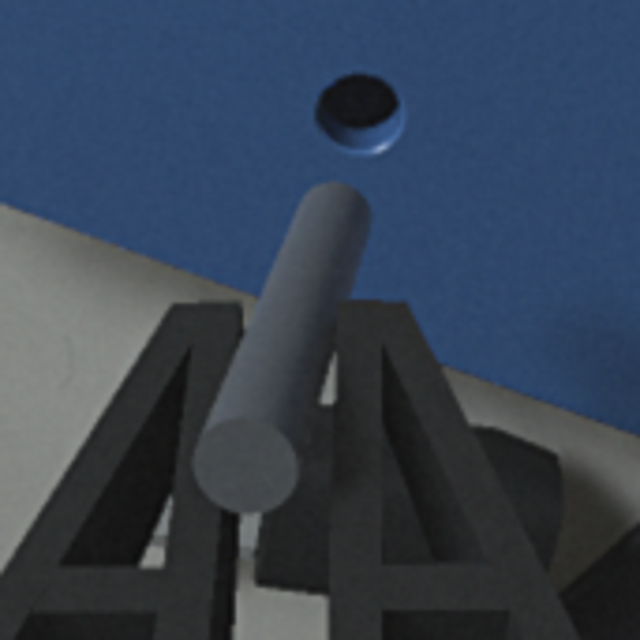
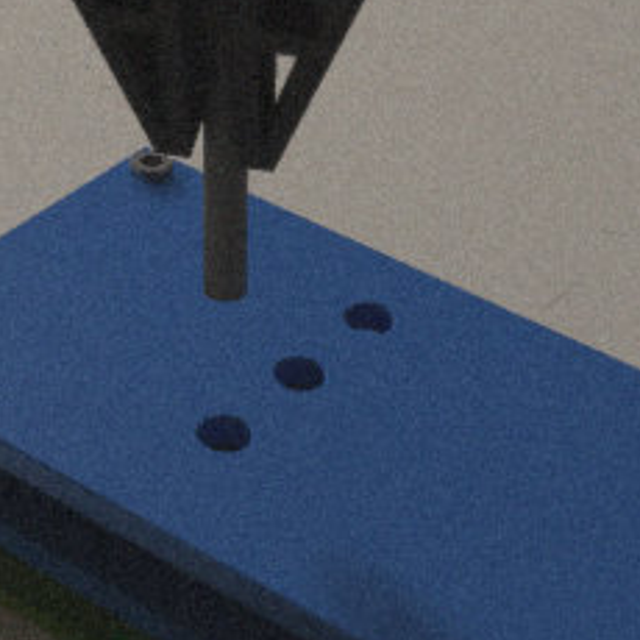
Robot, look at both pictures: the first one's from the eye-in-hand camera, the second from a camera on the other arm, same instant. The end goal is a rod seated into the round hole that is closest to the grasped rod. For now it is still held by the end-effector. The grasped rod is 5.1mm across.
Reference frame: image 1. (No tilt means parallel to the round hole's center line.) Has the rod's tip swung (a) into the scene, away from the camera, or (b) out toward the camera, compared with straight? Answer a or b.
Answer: a

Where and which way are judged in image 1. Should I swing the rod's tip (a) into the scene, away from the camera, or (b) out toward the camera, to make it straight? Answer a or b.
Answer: b

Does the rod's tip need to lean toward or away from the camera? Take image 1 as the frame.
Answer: It needs to lean toward the camera.

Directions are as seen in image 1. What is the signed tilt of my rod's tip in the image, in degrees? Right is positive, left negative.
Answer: 6°

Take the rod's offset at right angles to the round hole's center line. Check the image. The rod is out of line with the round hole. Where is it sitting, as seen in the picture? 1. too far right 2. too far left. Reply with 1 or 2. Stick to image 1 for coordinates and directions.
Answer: 2

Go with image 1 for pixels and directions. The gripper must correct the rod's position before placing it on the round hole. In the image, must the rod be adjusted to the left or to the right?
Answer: To the right

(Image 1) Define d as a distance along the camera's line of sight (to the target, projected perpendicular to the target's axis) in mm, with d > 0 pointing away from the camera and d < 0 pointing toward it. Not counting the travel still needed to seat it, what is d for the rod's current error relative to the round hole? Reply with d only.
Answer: -1
